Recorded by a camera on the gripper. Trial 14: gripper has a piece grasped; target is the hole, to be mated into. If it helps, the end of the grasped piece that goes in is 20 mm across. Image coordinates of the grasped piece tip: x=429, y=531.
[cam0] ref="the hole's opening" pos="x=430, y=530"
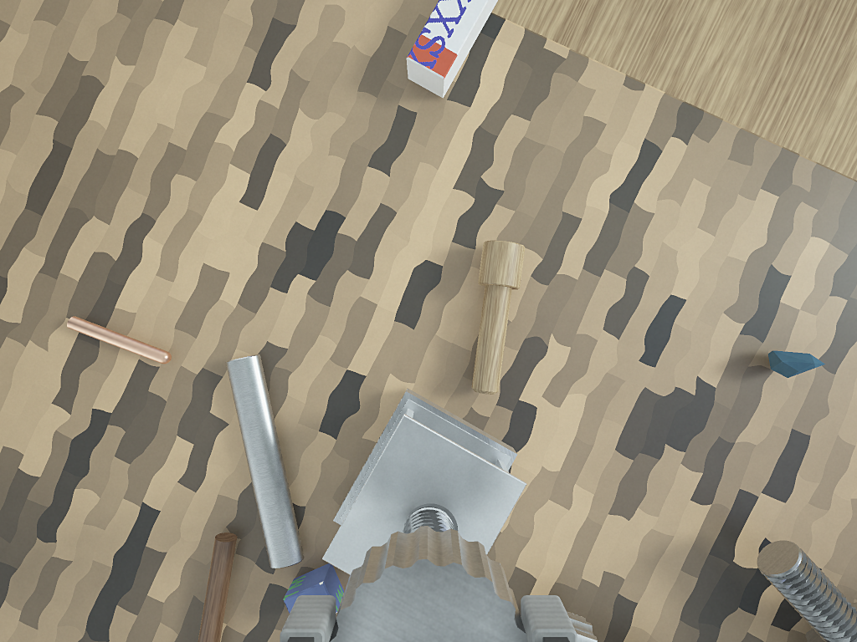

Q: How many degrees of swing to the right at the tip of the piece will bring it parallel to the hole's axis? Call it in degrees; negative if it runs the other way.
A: -0.2
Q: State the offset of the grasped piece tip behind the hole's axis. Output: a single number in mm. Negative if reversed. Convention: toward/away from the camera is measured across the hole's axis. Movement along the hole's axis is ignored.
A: 0.1
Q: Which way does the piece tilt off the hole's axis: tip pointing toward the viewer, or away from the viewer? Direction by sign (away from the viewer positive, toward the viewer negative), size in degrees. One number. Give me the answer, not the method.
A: 0.0
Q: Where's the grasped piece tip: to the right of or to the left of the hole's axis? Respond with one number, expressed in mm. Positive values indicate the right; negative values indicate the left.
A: -0.5
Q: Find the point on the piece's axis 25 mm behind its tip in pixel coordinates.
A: x=429, y=562
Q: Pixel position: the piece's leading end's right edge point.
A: x=452, y=531
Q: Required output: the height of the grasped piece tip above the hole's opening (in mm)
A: 0.2
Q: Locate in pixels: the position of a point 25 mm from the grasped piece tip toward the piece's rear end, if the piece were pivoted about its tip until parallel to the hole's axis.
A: x=429, y=562
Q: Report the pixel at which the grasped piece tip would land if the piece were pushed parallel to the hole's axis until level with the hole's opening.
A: x=429, y=531
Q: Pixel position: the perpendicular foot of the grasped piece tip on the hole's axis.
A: x=430, y=531
